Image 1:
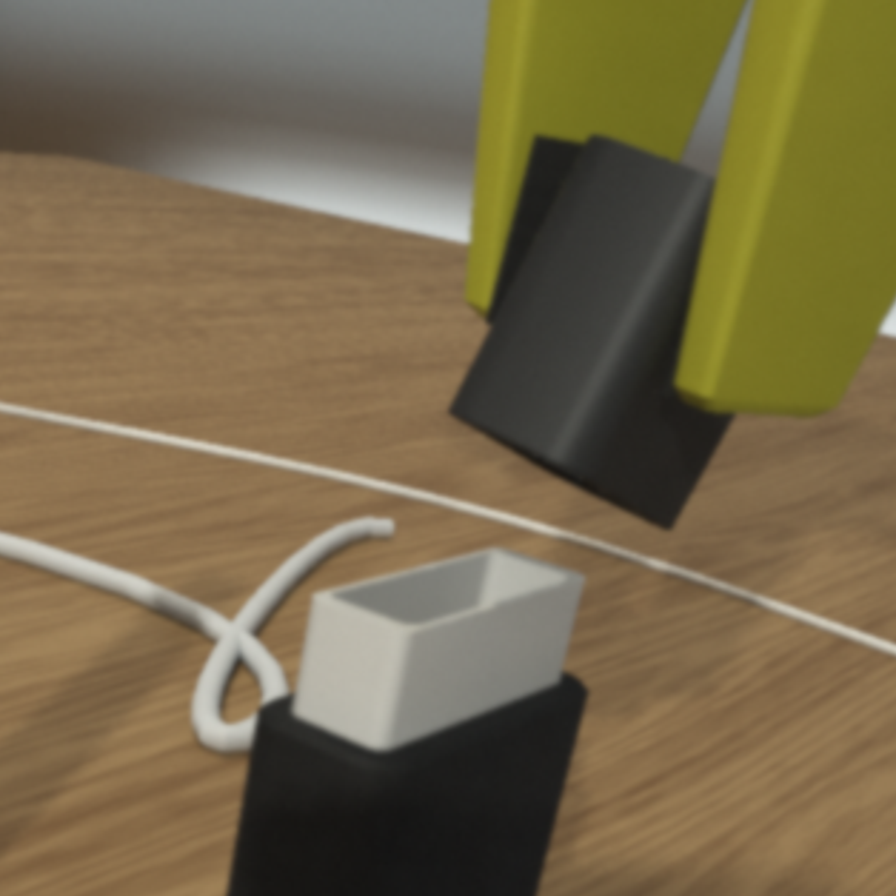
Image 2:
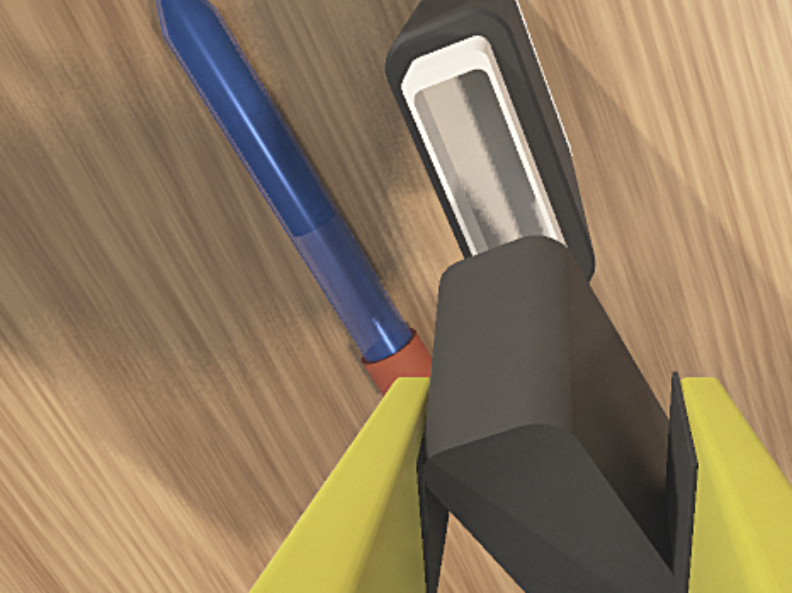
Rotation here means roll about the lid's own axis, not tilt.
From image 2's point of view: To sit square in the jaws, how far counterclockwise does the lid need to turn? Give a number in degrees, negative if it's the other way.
-25
